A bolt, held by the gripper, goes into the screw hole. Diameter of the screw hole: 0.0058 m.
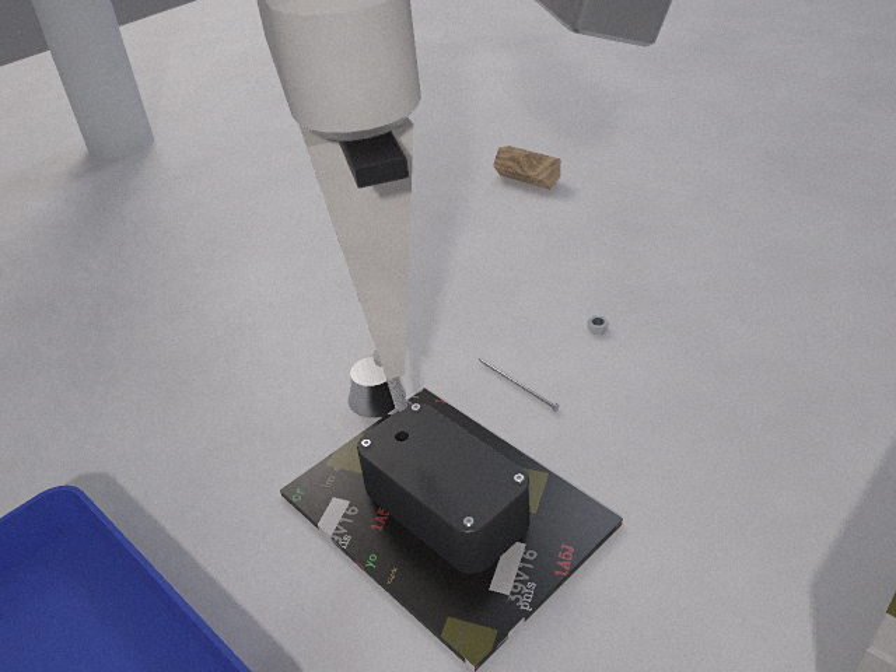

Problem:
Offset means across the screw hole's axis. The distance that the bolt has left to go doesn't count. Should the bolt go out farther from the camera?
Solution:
Yes

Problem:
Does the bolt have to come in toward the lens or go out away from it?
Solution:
out

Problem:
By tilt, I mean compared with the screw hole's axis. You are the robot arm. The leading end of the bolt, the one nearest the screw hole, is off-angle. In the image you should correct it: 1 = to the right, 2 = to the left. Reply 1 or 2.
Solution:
2

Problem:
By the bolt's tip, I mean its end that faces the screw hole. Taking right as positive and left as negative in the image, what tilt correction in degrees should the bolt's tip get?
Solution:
-7°

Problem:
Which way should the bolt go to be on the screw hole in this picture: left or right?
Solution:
left
